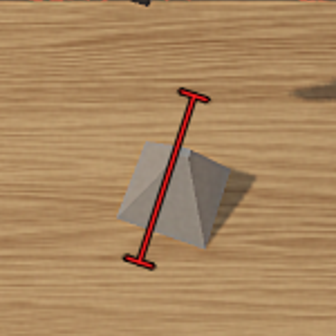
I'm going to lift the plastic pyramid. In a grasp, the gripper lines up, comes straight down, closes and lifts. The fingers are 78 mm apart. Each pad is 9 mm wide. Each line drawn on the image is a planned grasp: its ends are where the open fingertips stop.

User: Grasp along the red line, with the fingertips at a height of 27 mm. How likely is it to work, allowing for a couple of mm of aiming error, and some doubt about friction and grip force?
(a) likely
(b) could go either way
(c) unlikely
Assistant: a
